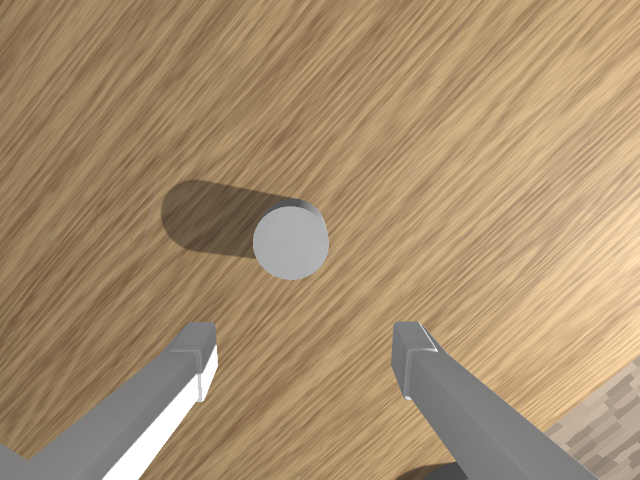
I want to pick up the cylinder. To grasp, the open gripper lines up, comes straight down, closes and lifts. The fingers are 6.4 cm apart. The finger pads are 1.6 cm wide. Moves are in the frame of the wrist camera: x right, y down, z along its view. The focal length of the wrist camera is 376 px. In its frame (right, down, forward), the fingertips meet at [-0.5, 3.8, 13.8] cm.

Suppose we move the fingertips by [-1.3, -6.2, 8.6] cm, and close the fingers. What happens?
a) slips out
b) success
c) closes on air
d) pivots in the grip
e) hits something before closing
a

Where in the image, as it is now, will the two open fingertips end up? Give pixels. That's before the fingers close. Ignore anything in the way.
[235, 200] and [343, 201]

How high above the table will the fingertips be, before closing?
2.2 cm

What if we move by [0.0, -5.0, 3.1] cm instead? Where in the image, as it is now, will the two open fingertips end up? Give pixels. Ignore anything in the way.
[236, 213] and [378, 215]

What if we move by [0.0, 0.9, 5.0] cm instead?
[244, 334] and [373, 333]

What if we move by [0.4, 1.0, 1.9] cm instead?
[238, 356] and [391, 355]

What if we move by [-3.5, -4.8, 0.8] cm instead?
[133, 214] and [299, 215]

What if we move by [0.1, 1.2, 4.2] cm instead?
[242, 345] and [376, 344]

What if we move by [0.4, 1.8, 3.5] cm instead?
[246, 362] and [385, 362]

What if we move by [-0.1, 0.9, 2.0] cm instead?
[228, 353] and [381, 352]

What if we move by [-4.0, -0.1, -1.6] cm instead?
[79, 356] and [279, 355]
